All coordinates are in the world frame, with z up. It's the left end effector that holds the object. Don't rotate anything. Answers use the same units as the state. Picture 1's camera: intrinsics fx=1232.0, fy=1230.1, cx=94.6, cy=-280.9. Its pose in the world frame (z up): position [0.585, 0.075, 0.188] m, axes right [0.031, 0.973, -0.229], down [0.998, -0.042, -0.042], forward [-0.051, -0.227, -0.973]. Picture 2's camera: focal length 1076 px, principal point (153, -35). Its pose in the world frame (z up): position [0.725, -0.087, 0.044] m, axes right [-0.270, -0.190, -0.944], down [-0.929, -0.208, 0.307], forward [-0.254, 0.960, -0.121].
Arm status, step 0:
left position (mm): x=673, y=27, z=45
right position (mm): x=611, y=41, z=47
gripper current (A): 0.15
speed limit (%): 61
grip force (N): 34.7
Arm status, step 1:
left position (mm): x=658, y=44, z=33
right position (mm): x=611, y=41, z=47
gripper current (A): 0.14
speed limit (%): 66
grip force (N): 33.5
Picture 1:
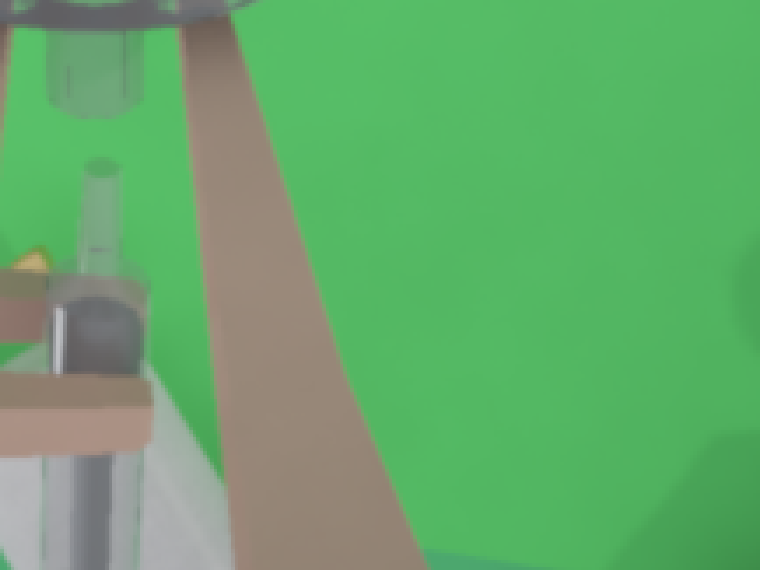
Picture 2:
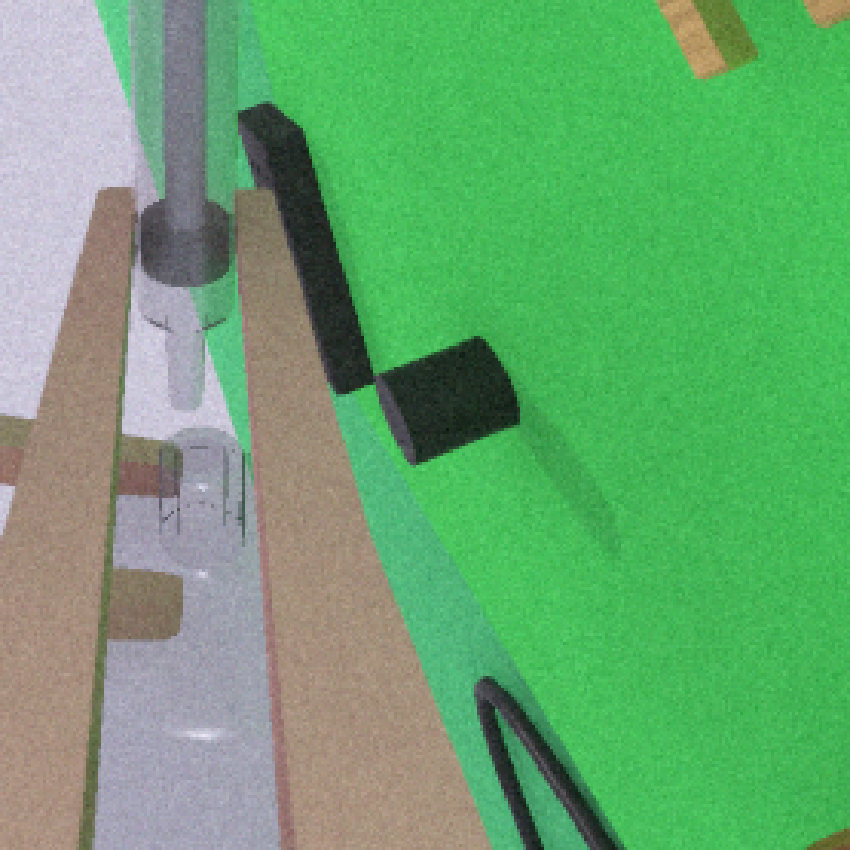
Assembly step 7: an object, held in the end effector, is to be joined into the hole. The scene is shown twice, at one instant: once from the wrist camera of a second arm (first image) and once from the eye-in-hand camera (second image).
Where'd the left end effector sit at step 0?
x=673, y=27, z=45
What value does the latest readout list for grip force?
33.5 N
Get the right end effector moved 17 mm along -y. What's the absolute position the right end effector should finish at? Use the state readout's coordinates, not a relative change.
x=611, y=24, z=47
